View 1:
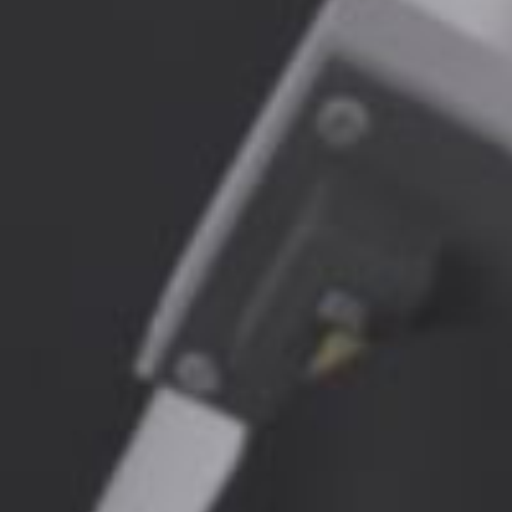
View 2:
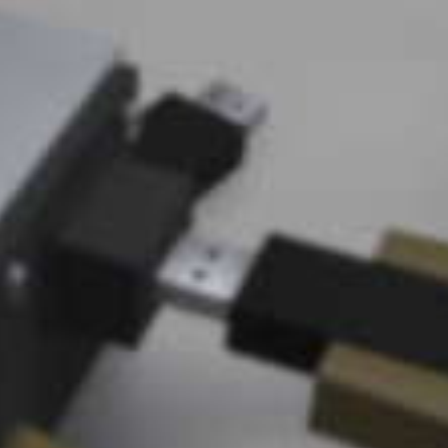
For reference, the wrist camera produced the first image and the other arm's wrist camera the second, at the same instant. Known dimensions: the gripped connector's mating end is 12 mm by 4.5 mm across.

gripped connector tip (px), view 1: [326, 330]
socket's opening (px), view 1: [326, 329]
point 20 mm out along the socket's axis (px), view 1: [302, 430]
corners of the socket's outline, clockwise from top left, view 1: [331, 279], [371, 299], [322, 378], [282, 358]
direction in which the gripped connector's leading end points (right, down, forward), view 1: [0.00, -0.58, 0.82]
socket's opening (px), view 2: [166, 265]
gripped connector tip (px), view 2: [167, 266]
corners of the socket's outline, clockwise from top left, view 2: [183, 225], [180, 254], [149, 306], [152, 276]
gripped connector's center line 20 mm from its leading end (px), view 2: [298, 305]
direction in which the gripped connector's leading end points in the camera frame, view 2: [-0.93, -0.32, 0.16]
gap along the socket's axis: 0 mm
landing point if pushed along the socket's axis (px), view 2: [166, 265]
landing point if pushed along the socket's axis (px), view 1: [327, 329]
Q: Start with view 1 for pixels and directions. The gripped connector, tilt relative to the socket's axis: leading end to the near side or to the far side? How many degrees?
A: 0°
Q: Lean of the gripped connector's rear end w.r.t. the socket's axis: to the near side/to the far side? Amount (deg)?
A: 0°
